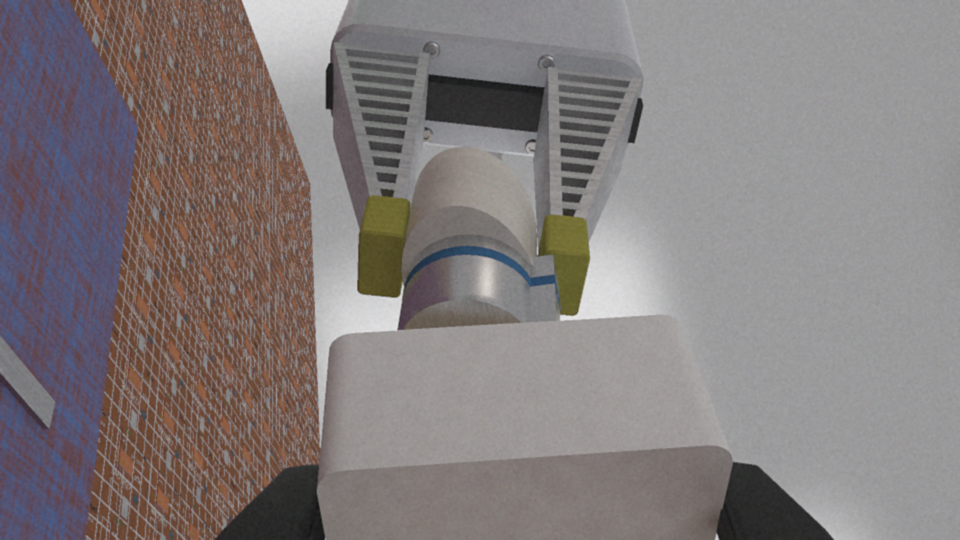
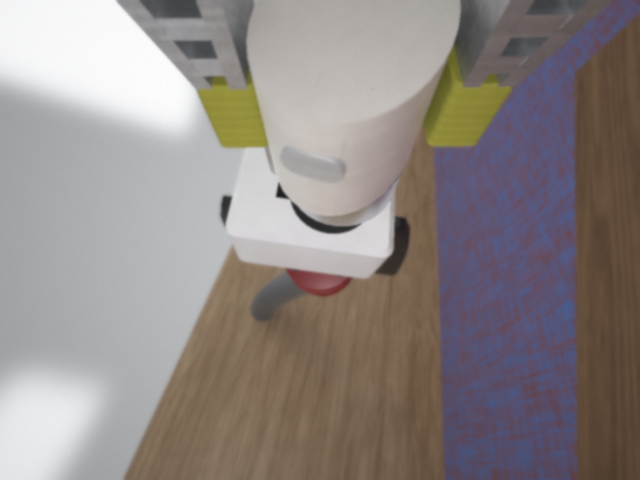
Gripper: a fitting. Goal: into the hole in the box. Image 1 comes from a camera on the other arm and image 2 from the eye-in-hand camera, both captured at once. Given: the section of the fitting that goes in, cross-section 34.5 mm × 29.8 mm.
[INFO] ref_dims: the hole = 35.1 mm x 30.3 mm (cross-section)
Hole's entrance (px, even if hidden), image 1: [476, 407]
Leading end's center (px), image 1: [465, 352]
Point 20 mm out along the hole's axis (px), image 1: [468, 334]
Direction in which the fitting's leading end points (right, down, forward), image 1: [-0.03, 0.61, -0.79]
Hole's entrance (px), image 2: [331, 195]
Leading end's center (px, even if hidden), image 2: [341, 180]
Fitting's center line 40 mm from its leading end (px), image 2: [353, 48]
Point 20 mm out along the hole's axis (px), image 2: [340, 163]
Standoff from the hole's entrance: 2.48 cm
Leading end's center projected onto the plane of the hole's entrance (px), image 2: [330, 218]
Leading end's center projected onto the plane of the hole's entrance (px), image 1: [474, 441]

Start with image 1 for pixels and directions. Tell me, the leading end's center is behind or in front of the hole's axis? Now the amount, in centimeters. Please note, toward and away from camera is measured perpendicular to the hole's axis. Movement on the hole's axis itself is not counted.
Behind, 0.90 cm

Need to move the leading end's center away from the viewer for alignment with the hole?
No

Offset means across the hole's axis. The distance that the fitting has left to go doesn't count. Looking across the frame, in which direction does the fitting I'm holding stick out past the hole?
To the left.

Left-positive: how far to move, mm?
-0.9 mm

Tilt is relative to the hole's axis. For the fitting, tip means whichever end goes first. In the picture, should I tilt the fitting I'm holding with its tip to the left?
No

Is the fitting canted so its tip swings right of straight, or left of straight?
Left

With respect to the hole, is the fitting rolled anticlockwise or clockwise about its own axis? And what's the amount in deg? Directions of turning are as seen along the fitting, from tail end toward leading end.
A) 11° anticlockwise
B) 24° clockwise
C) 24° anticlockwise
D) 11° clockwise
D
